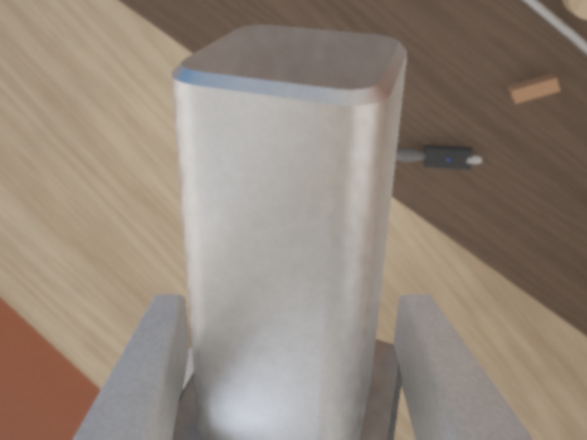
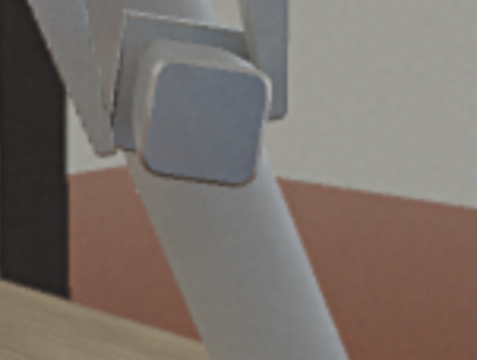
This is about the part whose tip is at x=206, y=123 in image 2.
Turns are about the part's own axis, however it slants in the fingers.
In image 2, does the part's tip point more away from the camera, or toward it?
Toward

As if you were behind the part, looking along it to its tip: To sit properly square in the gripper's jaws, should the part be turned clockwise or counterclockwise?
Clockwise

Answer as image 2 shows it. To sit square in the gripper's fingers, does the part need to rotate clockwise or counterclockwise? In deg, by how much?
Counterclockwise, 21°

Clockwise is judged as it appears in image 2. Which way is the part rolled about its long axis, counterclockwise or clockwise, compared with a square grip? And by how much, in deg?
Clockwise, 21°
